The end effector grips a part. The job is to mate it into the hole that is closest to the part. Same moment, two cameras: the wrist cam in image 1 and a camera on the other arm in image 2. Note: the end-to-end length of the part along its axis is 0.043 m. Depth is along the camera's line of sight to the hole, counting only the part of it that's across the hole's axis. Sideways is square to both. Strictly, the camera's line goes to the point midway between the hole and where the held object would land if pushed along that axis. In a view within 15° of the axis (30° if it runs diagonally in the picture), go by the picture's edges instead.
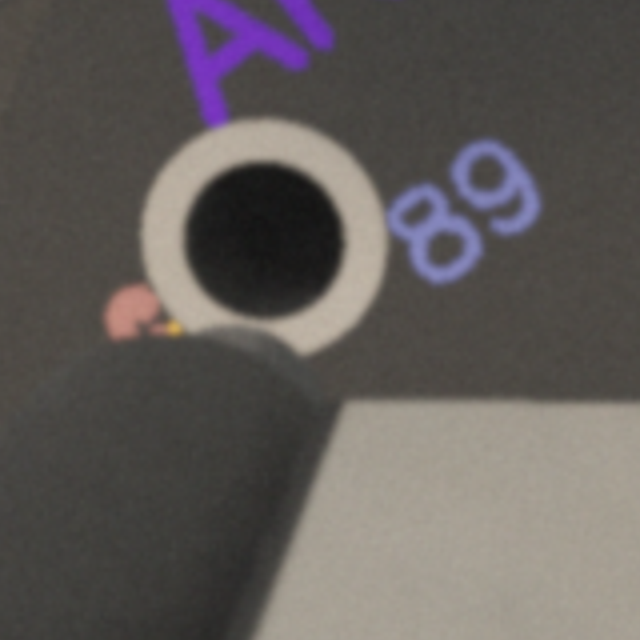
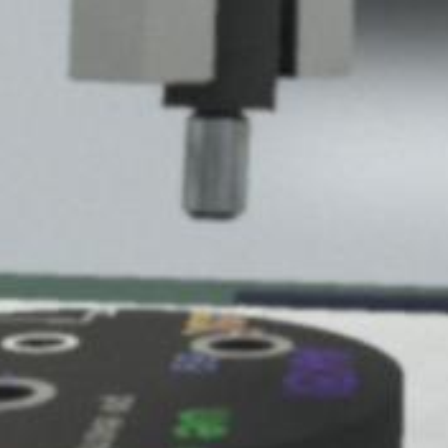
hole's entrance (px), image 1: [264, 240]
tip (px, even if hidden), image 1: [241, 402]
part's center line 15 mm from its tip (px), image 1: [168, 509]
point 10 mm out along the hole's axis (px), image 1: [236, 284]
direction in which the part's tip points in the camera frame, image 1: [0.09, -0.18, 0.98]
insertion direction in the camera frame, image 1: [0.03, -0.16, 0.99]
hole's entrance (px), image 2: [241, 345]
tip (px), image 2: [213, 219]
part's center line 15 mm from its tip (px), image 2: [219, 101]
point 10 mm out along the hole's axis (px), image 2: [243, 265]
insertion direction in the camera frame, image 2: [-0.02, 0.99, -0.11]
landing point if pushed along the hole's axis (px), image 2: [210, 341]
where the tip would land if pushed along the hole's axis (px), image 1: [284, 322]

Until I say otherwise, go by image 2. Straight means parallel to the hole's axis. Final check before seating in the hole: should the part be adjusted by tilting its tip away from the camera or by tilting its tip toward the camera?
It should be adjusted by tilting its tip 3° away from the camera.

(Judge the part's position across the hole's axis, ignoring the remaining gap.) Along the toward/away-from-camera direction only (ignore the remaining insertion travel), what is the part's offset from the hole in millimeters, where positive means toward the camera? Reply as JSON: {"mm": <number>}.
{"mm": -2}

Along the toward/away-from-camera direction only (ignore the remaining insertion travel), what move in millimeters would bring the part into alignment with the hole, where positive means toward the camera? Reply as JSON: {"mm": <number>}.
{"mm": 2}

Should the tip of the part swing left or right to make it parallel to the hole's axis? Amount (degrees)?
1 deg right
